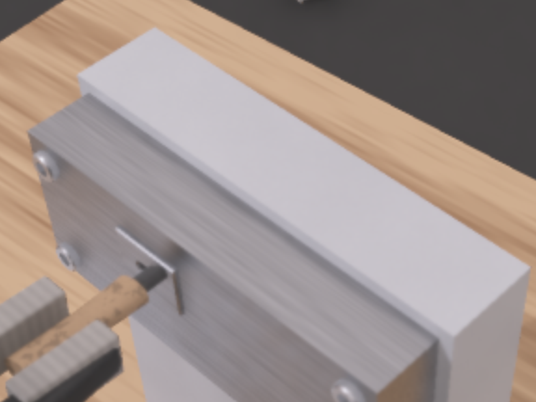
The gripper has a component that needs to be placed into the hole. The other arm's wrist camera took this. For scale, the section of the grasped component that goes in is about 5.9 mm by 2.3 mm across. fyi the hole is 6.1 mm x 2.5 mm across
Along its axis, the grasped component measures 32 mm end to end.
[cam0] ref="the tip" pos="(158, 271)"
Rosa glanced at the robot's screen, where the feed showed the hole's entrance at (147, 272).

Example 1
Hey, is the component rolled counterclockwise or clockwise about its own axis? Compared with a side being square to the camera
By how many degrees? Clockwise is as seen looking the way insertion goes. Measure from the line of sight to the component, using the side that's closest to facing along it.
Can't tell exactly from this view: probably between 32 degrees clockwise and 4 degrees clockwise. A closer look or another angle would help.

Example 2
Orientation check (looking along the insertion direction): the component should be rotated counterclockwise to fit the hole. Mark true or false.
False

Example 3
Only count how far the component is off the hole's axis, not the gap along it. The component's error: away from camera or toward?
Toward the camera.

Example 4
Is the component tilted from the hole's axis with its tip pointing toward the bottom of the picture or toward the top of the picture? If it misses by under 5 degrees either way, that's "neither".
neither

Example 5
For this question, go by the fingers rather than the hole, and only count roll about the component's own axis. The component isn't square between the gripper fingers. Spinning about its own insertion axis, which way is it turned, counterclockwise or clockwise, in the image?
counterclockwise

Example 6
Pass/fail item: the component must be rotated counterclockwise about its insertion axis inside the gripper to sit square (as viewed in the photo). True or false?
False
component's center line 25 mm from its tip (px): (52, 349)
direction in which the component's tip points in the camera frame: [0.69, -0.55, 0.48]
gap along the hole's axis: 1 mm
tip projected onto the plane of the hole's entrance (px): (160, 269)
